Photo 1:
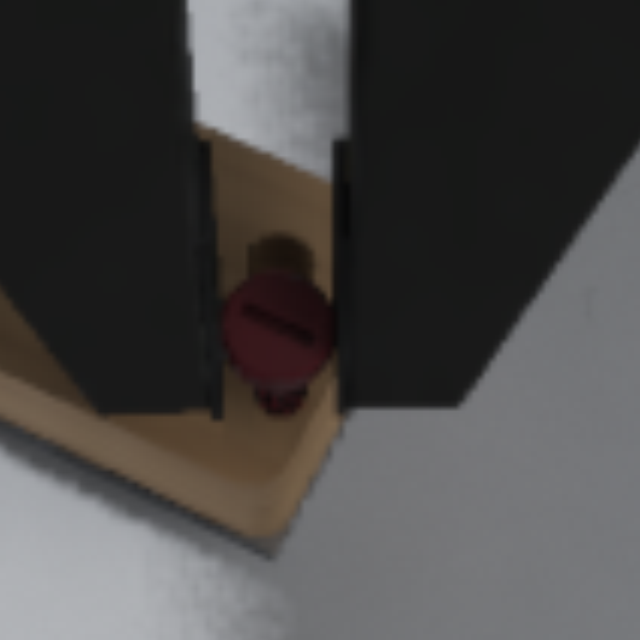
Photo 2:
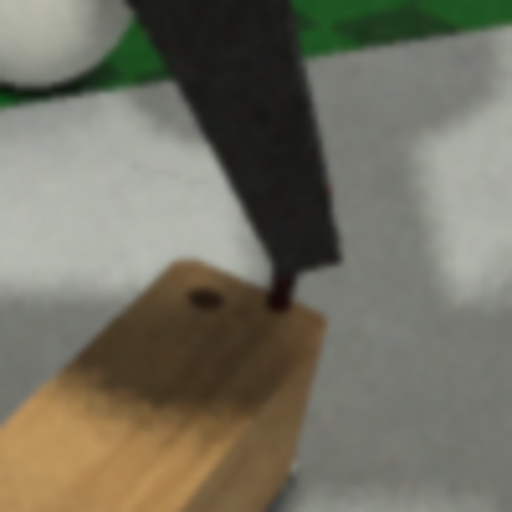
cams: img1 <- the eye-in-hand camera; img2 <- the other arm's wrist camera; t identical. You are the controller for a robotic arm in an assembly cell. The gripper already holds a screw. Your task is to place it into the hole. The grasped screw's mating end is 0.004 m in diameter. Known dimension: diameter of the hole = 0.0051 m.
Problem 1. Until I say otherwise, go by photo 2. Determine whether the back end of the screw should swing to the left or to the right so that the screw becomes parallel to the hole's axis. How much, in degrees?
0°

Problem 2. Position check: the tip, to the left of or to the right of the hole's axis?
Right

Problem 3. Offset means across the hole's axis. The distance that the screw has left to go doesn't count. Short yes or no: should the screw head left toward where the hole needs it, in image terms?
Yes

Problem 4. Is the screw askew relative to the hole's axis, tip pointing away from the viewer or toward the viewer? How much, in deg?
0°
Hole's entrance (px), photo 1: (279, 265)
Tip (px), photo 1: (280, 394)
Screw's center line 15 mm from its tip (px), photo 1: (278, 347)
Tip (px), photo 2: (277, 306)
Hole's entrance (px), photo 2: (205, 297)
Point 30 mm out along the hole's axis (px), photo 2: (240, 118)
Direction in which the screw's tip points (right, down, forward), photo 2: [-0.11, 0.83, 0.55]
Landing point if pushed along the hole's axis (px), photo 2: (277, 306)
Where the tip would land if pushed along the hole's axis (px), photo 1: (280, 395)
